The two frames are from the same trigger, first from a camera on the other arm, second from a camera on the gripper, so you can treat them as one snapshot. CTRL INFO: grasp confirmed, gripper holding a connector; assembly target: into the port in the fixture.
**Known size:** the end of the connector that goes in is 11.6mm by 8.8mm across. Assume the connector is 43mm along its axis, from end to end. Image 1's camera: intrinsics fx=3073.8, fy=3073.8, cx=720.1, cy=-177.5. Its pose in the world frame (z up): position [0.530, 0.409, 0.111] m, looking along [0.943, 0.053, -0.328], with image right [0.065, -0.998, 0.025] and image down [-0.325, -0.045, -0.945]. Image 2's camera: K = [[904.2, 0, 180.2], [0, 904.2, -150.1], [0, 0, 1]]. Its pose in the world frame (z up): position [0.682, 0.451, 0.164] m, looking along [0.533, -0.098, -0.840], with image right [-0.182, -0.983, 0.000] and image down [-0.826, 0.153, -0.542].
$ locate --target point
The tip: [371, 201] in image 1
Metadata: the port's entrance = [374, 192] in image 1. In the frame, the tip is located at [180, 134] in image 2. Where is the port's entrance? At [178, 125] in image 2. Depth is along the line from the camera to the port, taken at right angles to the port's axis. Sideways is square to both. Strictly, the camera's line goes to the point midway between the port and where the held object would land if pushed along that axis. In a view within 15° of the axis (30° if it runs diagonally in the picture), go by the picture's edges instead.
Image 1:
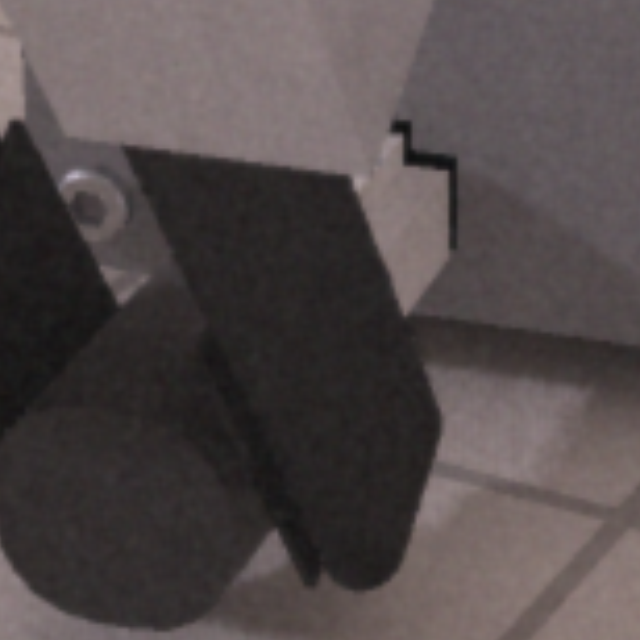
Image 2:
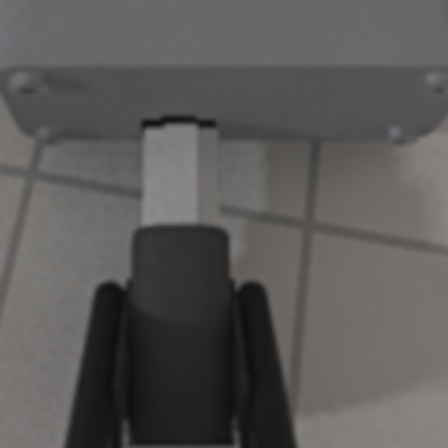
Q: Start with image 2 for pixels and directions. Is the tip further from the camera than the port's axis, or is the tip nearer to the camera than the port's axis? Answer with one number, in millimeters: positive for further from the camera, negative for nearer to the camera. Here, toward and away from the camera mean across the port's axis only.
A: 0.0
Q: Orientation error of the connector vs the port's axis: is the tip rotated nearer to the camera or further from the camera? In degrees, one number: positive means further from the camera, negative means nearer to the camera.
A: 0
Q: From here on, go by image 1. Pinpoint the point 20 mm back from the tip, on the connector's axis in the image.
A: [262, 334]
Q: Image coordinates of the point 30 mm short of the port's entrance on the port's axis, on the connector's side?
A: [204, 398]
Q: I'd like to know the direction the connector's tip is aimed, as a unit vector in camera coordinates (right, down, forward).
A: [0.24, -0.31, 0.92]
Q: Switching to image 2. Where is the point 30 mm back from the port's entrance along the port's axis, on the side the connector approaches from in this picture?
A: [178, 331]
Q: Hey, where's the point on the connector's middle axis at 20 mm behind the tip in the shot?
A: [180, 267]
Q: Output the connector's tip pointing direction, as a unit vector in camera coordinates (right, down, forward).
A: [0.00, -0.84, 0.54]
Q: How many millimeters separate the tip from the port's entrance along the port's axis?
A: 1.4 mm
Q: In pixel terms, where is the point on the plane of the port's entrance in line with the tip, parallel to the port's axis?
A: [180, 125]
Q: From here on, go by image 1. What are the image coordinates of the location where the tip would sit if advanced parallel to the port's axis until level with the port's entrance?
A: [378, 193]
